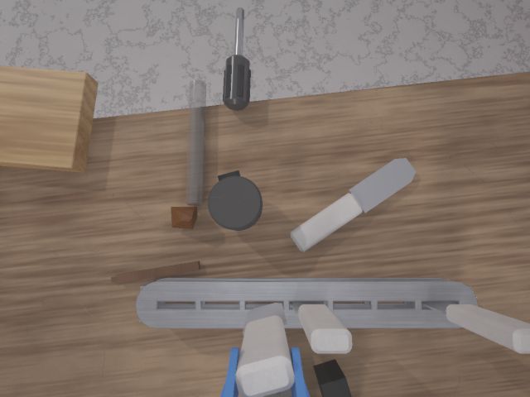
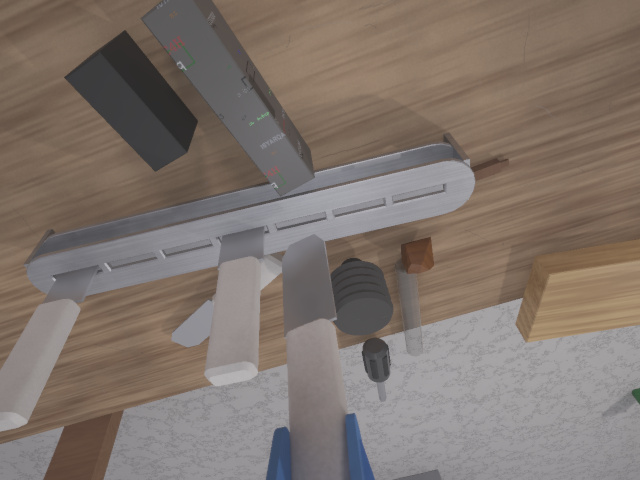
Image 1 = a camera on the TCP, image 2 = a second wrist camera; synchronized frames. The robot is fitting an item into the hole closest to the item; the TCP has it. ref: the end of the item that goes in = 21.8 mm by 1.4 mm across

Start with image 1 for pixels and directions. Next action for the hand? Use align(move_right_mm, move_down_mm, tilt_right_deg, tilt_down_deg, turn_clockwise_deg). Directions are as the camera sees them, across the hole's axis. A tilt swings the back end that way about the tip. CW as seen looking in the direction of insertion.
align(-0.4, 1.9, 0, 0, 14)

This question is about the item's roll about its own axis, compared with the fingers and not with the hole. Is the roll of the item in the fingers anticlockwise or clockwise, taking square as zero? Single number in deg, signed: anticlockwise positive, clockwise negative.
+14
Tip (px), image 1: (265, 305)
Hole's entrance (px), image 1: (264, 305)
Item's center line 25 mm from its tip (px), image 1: (265, 315)
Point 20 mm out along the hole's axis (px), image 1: (264, 312)
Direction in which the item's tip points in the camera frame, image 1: [0.00, 0.12, 0.99]
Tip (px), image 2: (302, 239)
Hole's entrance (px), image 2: (300, 222)
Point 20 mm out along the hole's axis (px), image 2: (303, 248)
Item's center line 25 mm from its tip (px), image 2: (305, 277)
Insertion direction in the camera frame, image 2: [-0.09, -0.64, 0.76]
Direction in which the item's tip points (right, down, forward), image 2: [-0.09, -0.64, 0.76]
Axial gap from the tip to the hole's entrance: 11 mm
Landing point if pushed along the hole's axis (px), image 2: (300, 225)
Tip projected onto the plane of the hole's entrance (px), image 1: (265, 302)

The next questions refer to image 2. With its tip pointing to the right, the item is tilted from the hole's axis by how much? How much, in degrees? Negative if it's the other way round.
0
